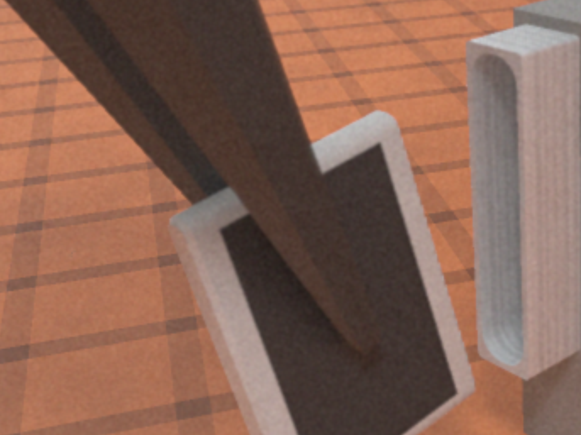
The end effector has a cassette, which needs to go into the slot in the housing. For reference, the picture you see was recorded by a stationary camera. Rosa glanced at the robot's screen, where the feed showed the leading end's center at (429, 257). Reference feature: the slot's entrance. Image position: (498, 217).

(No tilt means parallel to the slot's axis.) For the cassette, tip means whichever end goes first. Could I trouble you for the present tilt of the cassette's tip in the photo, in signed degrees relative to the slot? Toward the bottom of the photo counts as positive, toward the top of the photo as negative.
-8°
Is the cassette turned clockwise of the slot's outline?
No.
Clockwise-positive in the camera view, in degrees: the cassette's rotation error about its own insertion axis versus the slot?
-8°
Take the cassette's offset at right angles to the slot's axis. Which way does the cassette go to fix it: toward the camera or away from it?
Toward the camera, 4.2 mm.
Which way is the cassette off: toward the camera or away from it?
Away from the camera, 4.2 mm.
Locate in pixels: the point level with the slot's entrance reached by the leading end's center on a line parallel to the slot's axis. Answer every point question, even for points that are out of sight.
(488, 231)
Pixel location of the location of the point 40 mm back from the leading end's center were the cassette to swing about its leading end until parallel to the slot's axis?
(238, 340)
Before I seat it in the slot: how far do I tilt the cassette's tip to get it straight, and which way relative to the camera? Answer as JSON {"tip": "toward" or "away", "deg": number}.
{"tip": "away", "deg": 5}
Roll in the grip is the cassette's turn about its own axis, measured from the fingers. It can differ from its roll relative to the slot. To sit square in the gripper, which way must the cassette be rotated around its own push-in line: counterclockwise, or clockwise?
It must be rotated clockwise, by 8 degrees.
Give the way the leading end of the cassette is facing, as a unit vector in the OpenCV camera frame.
[0.69, -0.43, 0.58]
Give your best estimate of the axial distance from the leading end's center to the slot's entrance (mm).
14.9 mm
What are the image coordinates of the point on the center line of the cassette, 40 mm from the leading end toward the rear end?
(246, 374)
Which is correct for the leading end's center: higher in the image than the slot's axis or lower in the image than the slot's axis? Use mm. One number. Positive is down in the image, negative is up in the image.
1.7
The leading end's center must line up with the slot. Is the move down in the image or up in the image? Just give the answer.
up
